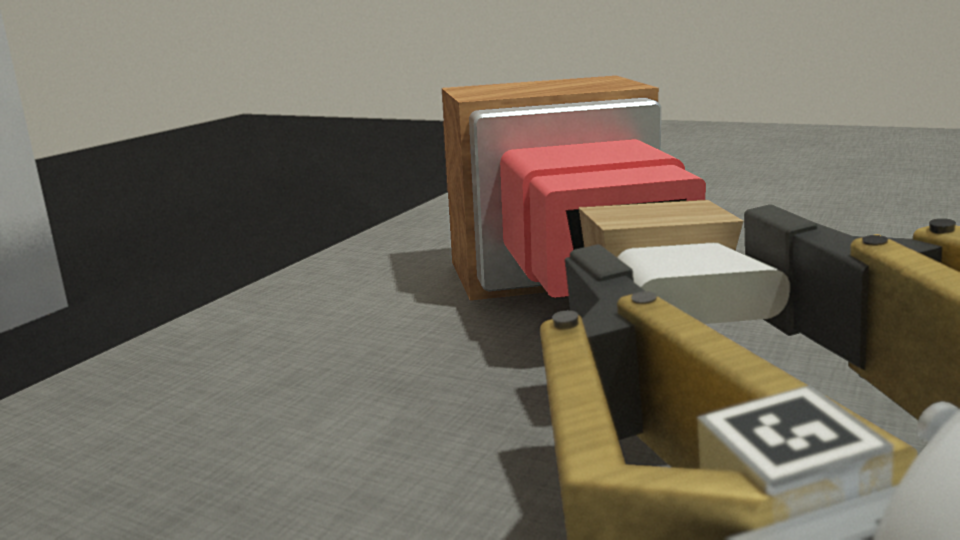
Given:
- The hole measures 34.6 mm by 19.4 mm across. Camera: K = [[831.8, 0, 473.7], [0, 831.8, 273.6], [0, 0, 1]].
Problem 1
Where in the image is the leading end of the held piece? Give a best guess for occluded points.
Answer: [640, 238]
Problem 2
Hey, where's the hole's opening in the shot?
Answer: [626, 238]
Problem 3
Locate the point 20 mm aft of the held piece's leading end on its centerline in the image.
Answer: [670, 263]
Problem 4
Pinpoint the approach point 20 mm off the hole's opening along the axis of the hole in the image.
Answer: [653, 260]
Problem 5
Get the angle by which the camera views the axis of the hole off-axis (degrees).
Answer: 25.8
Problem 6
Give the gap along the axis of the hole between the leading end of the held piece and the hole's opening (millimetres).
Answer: 14.2
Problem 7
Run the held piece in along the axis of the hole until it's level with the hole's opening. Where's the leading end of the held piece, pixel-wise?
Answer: [621, 223]
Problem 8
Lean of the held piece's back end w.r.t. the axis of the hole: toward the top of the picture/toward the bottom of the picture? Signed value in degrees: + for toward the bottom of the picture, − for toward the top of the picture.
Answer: 1.1
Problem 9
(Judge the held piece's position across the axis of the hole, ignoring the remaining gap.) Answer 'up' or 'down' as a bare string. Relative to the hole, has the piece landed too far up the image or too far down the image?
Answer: up
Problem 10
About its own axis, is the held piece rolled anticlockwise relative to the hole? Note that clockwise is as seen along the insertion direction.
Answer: no
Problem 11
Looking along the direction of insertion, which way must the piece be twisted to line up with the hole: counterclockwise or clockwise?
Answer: counterclockwise
